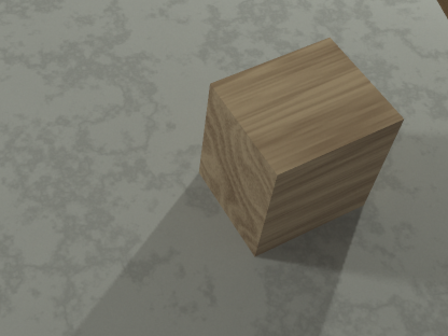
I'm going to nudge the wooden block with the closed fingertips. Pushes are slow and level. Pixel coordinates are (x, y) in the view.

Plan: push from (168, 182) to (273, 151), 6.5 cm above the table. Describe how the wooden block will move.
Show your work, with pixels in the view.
In the view, it goes mostly right.
The center of mass is at (291, 148). Projected to the push's height, it's at (299, 120).
The push's line passes below the center of mass.
Pushing right, below the center of mass, turns it counterclockwise.
Answer: It slides, and turns counterclockwise by about 15° (seen from above).
